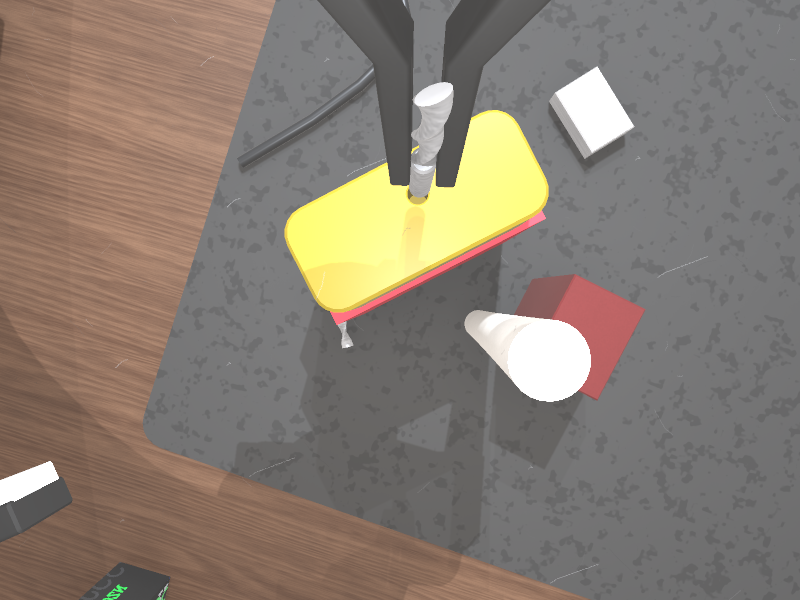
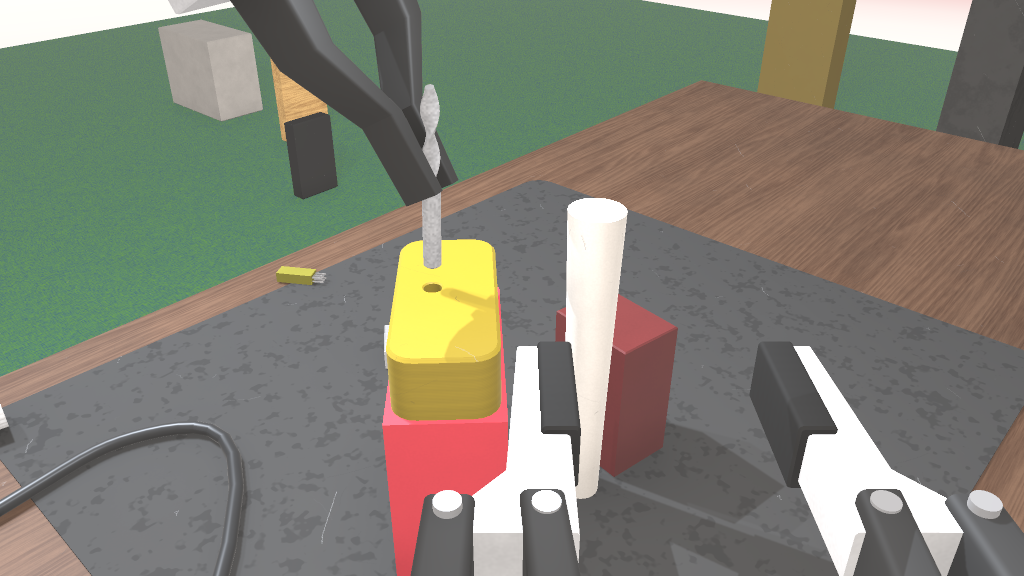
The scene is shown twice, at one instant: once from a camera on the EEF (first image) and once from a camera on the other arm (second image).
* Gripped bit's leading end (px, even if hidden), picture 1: (419, 187)
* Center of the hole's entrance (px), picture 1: (417, 193)
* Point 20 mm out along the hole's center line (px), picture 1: (417, 176)
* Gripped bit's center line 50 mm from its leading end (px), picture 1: (429, 122)
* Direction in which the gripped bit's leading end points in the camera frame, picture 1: [0.01, -0.03, 1.00]
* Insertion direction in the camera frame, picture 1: [0.04, -0.02, 1.00]
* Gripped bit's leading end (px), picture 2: (432, 265)
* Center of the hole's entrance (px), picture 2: (432, 287)
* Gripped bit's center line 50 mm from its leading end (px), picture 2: (429, 122)
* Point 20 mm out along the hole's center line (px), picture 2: (430, 235)
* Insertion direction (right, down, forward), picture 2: [-0.01, 0.86, 0.51]
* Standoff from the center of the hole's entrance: 8 mm
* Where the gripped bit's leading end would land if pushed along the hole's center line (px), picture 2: (433, 286)
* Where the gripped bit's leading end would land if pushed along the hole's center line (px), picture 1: (419, 193)
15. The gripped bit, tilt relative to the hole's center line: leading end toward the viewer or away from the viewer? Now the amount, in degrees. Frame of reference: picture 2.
Toward, 1°
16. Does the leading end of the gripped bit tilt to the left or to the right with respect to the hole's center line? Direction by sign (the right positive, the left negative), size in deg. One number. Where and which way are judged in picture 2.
-2
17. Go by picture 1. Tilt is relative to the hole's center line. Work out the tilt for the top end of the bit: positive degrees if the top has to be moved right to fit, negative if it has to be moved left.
-2°
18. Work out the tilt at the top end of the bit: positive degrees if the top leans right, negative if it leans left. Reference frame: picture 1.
+2°
